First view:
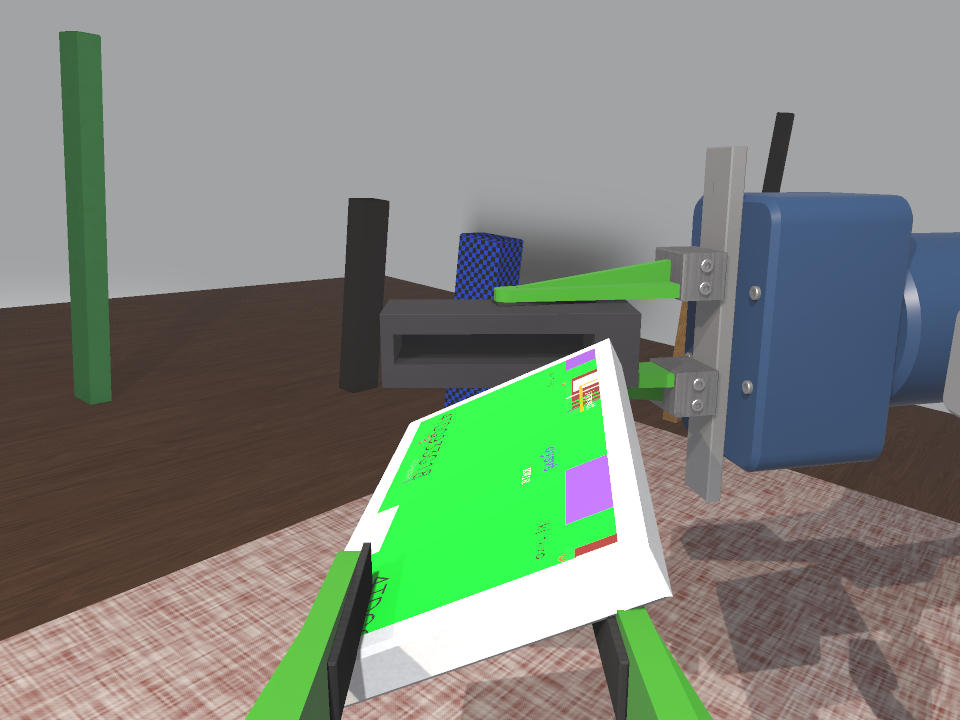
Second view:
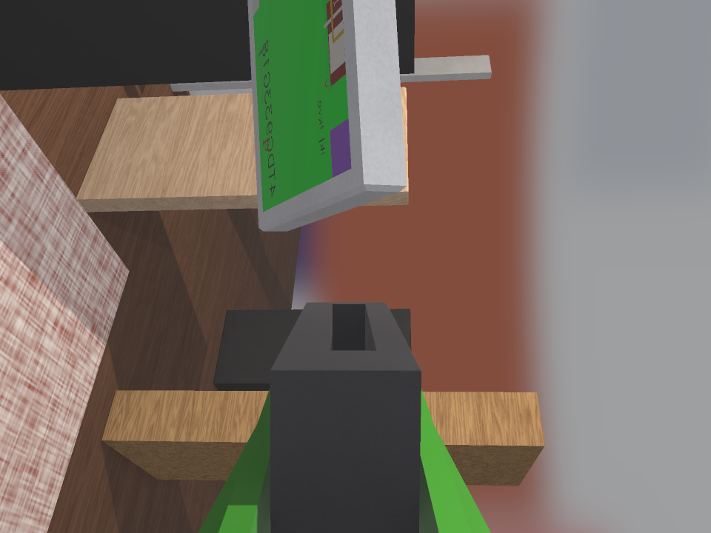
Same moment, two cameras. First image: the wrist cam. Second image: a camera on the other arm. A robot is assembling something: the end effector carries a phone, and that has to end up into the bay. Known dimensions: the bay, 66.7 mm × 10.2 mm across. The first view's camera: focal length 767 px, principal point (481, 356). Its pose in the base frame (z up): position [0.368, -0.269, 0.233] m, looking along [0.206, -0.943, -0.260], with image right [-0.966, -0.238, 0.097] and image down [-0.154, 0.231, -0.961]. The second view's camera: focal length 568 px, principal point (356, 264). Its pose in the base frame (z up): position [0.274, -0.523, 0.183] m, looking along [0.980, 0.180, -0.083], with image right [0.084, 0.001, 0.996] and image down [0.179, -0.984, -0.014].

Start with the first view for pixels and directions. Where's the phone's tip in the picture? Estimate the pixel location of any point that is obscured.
(513, 394)
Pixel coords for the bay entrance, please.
(494, 349)
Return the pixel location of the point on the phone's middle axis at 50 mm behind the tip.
(499, 465)
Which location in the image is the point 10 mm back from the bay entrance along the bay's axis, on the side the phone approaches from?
(494, 356)
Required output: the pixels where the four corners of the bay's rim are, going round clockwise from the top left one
(393, 334), (595, 333), (593, 363), (394, 364)
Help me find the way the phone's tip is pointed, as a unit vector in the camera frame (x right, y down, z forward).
[0.11, -0.29, 0.95]
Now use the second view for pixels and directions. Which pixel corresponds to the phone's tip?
(318, 215)
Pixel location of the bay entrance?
(349, 322)
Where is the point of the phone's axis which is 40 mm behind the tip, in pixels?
(309, 52)
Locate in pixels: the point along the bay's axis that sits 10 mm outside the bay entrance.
(349, 282)
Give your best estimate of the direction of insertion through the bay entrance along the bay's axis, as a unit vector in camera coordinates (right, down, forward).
[-0.01, 1.00, 0.06]
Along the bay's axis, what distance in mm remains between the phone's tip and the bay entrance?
27 mm
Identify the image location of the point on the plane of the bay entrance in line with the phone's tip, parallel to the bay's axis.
(317, 325)
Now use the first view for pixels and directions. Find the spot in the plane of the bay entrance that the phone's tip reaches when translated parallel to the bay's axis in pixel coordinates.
(509, 371)
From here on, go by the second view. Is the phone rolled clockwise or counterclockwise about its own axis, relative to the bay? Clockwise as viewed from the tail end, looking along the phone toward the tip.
Counterclockwise
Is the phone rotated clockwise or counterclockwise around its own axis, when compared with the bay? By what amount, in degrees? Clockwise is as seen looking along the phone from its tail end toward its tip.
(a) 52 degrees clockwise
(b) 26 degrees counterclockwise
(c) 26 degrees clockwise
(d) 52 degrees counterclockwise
b
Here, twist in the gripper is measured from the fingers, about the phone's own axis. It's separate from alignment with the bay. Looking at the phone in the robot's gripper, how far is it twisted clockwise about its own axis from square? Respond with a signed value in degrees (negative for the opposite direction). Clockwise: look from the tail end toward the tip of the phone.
-26
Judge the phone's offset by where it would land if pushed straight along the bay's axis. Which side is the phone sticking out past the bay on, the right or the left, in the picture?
left
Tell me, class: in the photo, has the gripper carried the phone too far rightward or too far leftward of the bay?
It has carried it too far leftward.
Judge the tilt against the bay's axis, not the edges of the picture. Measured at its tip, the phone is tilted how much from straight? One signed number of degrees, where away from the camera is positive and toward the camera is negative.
-7°
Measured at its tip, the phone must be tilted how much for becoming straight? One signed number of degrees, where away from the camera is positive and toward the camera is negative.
+7°
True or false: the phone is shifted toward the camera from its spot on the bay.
True
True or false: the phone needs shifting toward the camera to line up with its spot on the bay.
False
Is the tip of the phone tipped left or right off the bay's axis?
Right
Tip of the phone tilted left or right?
Right
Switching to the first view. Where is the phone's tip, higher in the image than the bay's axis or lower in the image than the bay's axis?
Lower
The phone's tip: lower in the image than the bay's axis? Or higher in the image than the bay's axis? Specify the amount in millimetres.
Lower, 8 mm
